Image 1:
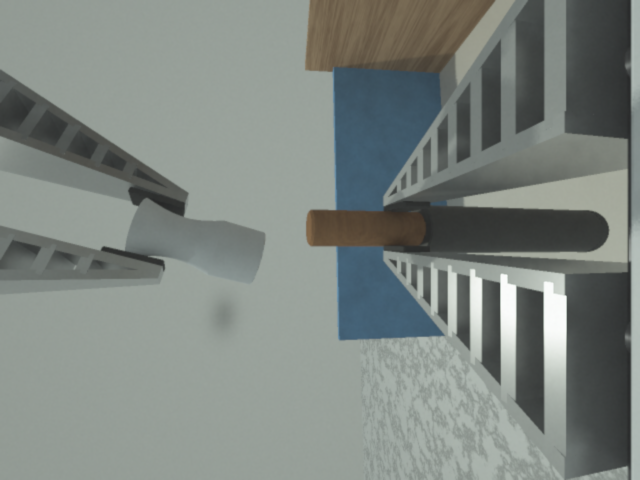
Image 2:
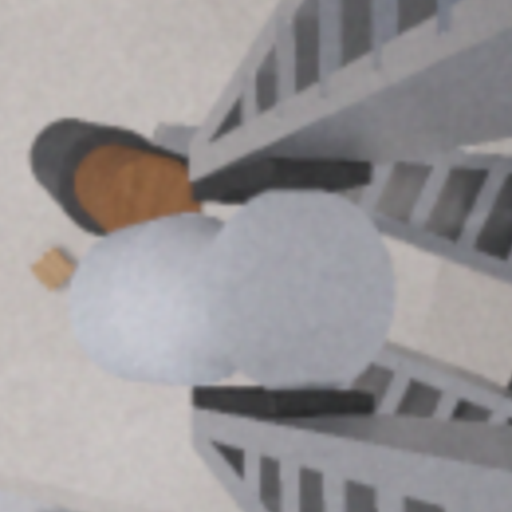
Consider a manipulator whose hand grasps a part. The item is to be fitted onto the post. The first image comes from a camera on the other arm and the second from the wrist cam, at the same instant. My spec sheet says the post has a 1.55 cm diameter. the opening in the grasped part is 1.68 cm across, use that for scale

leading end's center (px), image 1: (256, 258)
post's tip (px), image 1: (308, 227)
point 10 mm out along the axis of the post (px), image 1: (284, 227)
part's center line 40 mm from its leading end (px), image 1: (147, 229)
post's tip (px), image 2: (154, 207)
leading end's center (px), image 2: (142, 303)
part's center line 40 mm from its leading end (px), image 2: (287, 291)
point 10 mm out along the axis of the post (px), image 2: (166, 213)
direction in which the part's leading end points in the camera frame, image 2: [-0.22, 0.02, 0.97]
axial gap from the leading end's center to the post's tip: 21.1 mm
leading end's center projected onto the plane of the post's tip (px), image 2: (121, 280)
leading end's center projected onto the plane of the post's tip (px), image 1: (308, 257)
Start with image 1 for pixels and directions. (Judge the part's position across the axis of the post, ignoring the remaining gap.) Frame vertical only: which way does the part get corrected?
Toward the top
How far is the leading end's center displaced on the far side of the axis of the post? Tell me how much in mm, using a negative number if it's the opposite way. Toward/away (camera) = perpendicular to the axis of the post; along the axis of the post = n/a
0.6
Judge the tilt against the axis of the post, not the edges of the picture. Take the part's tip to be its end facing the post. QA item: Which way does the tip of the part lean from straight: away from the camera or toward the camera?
The tip leans 9° away from the camera.
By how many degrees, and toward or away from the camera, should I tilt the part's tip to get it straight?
9 degrees, toward the camera.
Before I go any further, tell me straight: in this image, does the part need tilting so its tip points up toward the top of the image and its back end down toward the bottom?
Yes
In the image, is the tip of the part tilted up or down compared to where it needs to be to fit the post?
down
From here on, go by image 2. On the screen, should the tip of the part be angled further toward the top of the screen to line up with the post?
Yes
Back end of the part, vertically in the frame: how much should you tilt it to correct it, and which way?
12°, down
